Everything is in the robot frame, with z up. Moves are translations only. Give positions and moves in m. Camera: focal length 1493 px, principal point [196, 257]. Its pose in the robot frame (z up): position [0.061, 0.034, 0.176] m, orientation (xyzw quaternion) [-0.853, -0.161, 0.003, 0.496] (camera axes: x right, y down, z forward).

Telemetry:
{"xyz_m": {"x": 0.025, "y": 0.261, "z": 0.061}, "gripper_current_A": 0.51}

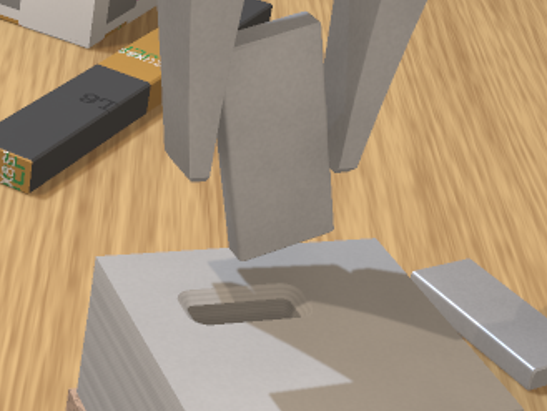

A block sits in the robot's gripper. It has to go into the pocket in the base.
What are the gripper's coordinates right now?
{"x": 0.025, "y": 0.261, "z": 0.061}

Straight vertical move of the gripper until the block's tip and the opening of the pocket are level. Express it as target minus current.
{"x": 0.000, "y": 0.000, "z": -0.006}

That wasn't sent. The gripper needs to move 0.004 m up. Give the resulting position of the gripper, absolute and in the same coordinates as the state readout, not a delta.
{"x": 0.025, "y": 0.261, "z": 0.065}
